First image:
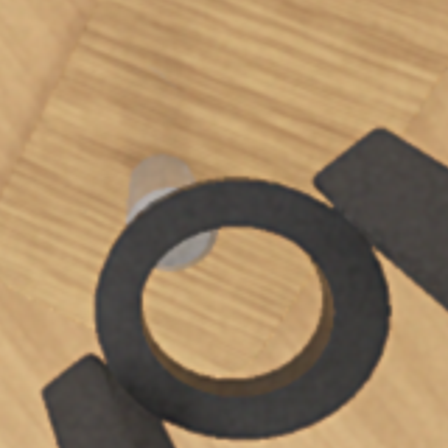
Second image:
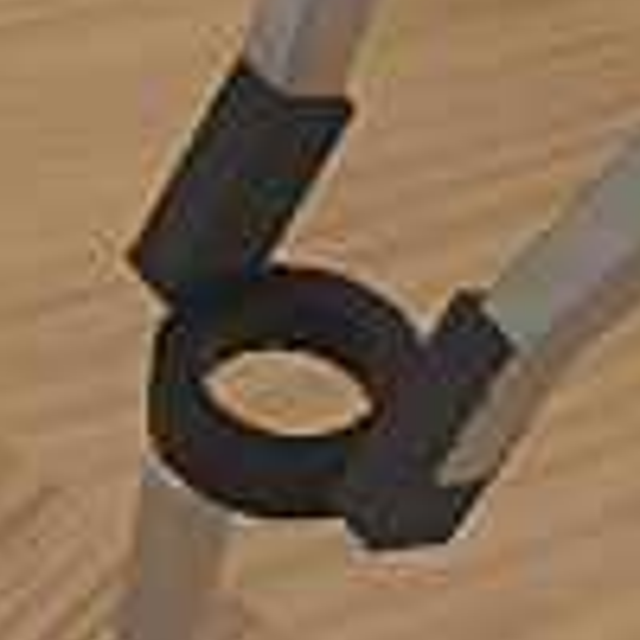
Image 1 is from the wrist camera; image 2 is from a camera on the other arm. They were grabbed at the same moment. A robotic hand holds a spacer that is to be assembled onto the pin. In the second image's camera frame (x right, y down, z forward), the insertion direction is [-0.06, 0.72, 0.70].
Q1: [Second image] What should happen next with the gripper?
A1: Swing the spacer's rear end 3° to the right, pivoting on its leading end. Move the spacer 8.9 mm to the left and 7.0 mm toward the viewer. Then slide it straight on.
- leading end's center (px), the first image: (228, 300)
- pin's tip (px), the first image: (171, 230)
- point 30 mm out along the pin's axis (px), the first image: (181, 275)
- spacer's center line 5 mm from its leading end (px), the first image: (231, 307)
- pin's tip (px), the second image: (196, 450)
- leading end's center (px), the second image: (284, 416)
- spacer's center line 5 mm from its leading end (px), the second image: (288, 387)
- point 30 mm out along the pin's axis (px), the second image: (234, 260)
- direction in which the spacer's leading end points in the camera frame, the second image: [-0.01, 0.71, 0.71]
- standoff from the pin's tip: 1.0 mm
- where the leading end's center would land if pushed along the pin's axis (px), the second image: (282, 422)
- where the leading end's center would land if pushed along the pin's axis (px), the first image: (228, 298)

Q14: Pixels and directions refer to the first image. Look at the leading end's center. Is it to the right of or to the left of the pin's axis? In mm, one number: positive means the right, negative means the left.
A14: +7.5
